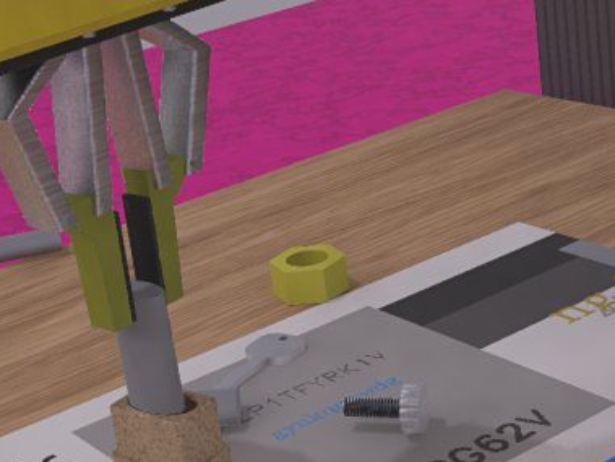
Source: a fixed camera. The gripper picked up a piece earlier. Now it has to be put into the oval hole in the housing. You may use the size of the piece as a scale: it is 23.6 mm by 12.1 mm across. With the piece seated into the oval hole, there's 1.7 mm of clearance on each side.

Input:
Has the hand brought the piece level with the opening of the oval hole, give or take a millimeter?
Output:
yes
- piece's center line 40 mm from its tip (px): (136, 294)
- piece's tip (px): (157, 403)
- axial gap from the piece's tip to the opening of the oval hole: 0 mm
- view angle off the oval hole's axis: 64°
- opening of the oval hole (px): (162, 401)

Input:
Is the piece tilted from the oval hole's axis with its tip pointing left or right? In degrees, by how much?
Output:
right, 1°
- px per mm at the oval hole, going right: 3.0
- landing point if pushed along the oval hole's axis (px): (157, 404)
